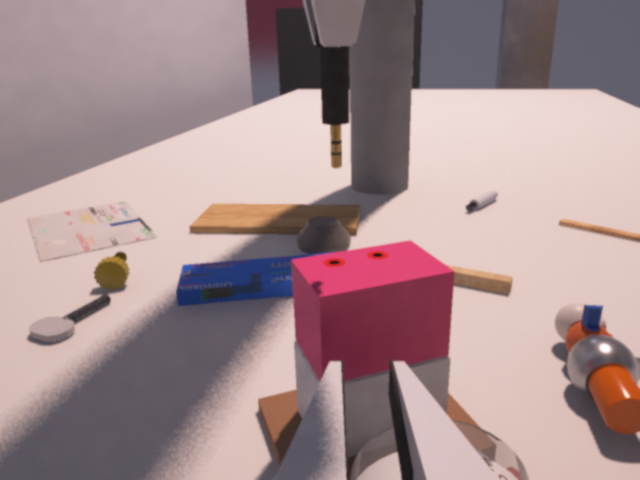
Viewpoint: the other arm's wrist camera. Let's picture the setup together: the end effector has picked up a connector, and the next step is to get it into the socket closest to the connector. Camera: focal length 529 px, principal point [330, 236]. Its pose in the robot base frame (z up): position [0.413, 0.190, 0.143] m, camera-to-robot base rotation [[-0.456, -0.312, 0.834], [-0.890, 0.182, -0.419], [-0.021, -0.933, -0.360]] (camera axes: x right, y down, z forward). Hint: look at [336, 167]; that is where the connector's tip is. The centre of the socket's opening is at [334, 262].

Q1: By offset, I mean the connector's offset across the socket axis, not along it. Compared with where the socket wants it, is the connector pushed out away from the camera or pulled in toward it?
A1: Pulled in

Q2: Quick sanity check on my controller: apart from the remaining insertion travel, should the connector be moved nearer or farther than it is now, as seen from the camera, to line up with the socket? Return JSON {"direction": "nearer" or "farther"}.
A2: {"direction": "farther"}

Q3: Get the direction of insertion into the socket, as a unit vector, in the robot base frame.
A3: [0.00, 0.00, -1.00]

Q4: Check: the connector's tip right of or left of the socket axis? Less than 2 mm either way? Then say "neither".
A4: neither

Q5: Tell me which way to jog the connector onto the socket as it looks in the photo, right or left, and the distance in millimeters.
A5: Left, 1.3 millimeters

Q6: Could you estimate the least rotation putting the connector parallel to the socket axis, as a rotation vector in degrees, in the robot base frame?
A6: [0, 0, 0]

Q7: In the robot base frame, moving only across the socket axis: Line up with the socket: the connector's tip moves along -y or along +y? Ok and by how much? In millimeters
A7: +y, 0.4 mm

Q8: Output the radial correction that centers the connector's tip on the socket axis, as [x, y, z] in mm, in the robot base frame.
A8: [2.0, 0.4, 0.0]

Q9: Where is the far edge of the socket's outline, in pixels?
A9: [334, 260]

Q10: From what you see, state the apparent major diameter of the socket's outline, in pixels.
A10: 11 px

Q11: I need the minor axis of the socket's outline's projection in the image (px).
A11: 4 px

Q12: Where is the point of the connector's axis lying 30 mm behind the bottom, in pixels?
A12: [334, 67]

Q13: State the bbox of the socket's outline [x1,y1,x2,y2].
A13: [328, 260, 339, 264]

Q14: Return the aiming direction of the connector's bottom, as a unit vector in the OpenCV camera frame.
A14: [0.02, 0.93, 0.36]

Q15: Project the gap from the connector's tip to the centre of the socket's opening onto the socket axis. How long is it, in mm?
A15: 33.4 mm

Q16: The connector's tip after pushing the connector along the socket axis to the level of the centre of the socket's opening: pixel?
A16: [338, 264]
